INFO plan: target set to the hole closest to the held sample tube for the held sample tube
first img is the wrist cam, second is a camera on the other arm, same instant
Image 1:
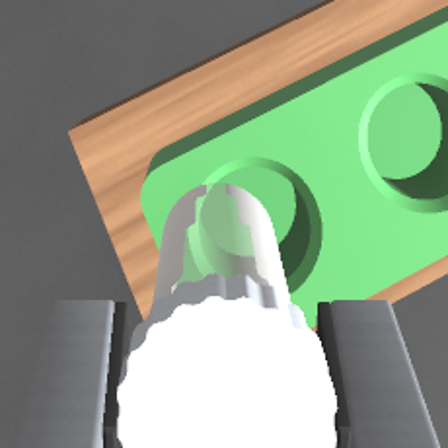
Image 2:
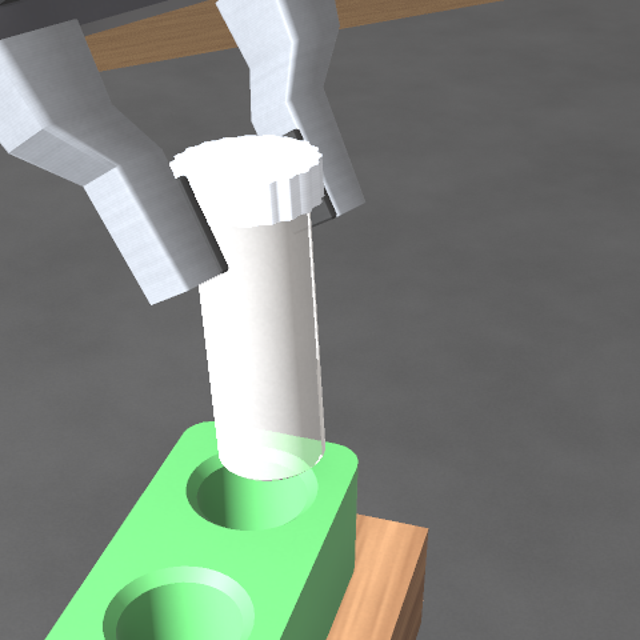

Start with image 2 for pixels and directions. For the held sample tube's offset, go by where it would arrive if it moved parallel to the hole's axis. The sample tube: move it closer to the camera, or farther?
Closer

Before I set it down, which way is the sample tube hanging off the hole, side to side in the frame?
Right

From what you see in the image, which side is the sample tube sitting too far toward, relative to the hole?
The right

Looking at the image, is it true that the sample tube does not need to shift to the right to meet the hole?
Yes

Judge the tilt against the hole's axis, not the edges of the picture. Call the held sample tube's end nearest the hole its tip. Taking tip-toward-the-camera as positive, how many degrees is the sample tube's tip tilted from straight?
5 degrees

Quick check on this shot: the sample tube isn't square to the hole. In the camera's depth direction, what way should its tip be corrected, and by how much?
Away from the camera, 5°

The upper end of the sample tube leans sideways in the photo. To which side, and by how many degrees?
Left, 3°

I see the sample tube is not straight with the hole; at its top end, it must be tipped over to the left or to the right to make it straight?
It must be tipped to the right.
